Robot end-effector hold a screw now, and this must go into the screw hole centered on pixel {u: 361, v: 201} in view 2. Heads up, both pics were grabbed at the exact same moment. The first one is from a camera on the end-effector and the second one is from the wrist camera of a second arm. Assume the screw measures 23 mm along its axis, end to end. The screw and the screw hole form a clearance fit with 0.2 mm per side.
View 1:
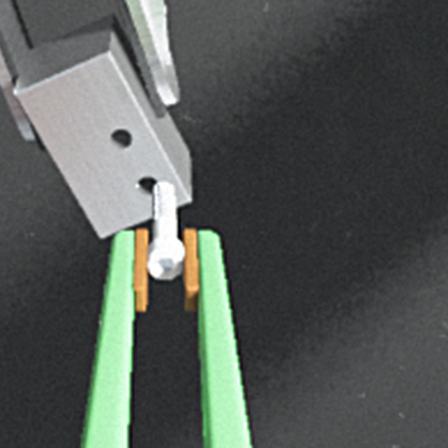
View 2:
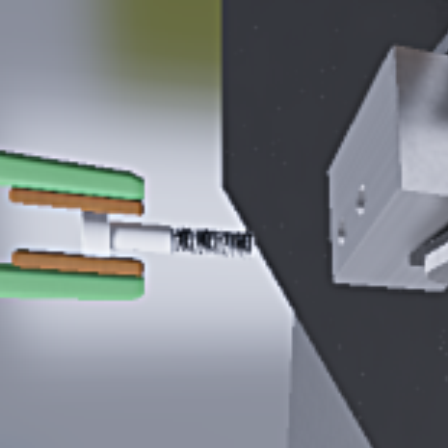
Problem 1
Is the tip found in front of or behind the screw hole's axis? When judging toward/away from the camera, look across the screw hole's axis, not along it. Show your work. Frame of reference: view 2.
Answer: View 2: tip at (252, 245), screw hole at (361, 201)
View 1: tip at (163, 191), screw hole at (121, 138)
Let g be the gap along the axis, d the offset away from view 2's camera, and s the offset downward in view 2
s ≈ 8.1 mm
In view 2 it looks 15.6 mm out along the axis: 0.96 g + 0.26 d - 0.01 s = 15.6
In view 1 it looks 9.0 mm out along the axis: 0.48 g + 0.87 d - 0.1 s = 9.0
Solving: g = 15.6 mm, d = 2.7 mm
Final answer: behind

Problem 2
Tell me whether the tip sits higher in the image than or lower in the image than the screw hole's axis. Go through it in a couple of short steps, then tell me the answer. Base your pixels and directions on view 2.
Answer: Tip at (252, 245), screw hole at (361, 201)
Gap along the axis ≈ 15.6 mm
Pushed straight in, it lands at (352, 254)
Its miss has a component of 54.1 px toward the bottom of the picture
Scale that way ≈ 6.69 px/mm
Offset = 54.1 / 6.69 = 8.1 mm
Final answer: lower
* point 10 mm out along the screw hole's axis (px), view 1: (119, 164)
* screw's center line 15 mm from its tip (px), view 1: (164, 237)
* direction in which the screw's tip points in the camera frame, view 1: [-0.02, -0.37, 0.93]
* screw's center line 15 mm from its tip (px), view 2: (144, 237)
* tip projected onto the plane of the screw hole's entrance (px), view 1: (163, 150)

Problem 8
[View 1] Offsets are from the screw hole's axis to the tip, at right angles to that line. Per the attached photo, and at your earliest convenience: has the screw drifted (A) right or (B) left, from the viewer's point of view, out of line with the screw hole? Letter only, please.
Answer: A

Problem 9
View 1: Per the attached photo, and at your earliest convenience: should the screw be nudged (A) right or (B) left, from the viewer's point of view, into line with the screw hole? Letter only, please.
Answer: B

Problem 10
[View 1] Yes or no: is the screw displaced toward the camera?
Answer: No

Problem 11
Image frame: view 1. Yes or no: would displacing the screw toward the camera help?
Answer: Yes
